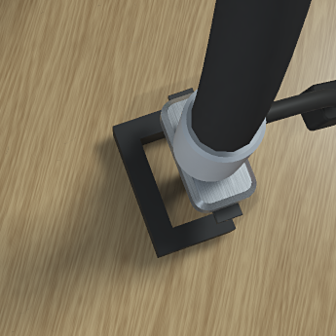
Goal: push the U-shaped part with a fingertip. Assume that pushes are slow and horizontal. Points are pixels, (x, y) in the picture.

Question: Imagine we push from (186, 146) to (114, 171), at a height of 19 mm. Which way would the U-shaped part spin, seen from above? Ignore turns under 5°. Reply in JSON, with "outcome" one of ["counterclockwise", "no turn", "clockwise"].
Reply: {"outcome": "counterclockwise"}
